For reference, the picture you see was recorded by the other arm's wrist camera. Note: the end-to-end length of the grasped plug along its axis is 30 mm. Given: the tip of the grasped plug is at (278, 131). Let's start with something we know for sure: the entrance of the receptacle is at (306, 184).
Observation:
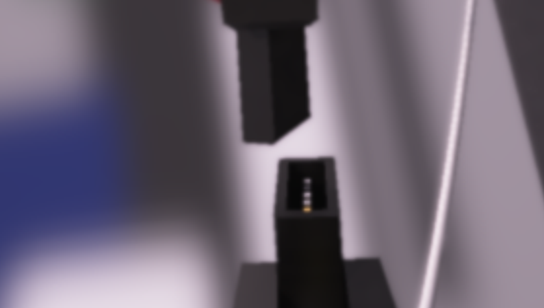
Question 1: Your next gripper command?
Tilt the grasped plug's rear end 6° towards the camera, pivoting on its leading end. Roll it 21° counterclockwise, as seen from its rear end. Shift the grasped plug 3.2 mm right. Then slide it straight in.
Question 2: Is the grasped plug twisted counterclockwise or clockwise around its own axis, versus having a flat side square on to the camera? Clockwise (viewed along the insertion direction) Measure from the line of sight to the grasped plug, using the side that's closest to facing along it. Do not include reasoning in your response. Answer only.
clockwise
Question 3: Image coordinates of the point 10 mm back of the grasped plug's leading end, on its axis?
(274, 56)
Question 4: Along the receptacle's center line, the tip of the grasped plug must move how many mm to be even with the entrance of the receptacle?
7.4 mm
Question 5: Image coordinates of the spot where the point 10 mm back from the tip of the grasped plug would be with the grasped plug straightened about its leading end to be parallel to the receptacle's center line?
(274, 58)
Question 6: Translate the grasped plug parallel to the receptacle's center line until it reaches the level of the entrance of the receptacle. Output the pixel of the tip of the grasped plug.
(282, 184)
